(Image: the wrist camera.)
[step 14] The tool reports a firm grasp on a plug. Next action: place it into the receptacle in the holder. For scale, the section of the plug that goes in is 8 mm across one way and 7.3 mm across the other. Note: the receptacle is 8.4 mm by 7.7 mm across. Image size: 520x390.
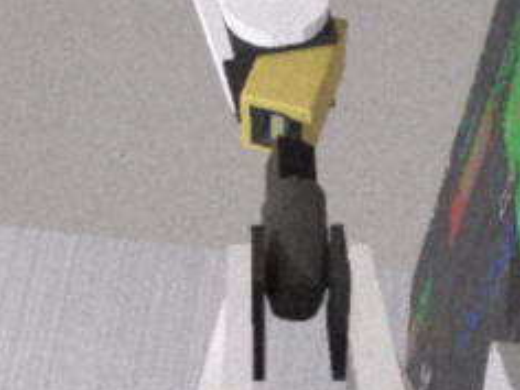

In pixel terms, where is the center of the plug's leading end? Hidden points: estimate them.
(290, 153)

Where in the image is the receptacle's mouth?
(275, 130)

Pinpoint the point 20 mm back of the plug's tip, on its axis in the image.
(294, 235)

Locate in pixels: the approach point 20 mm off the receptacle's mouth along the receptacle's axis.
(241, 215)

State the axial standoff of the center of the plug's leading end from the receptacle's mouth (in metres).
0.0047 m

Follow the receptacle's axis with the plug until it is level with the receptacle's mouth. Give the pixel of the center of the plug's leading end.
(298, 134)

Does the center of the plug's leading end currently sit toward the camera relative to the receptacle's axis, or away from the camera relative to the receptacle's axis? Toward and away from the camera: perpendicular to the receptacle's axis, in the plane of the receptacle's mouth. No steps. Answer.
Toward

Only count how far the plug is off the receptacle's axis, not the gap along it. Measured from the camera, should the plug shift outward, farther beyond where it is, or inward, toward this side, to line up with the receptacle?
Outward

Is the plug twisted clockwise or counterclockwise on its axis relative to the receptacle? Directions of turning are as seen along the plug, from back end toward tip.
Clockwise

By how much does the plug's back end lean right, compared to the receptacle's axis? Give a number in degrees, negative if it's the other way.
16

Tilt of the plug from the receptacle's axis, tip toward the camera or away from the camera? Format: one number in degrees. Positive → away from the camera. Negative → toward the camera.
12
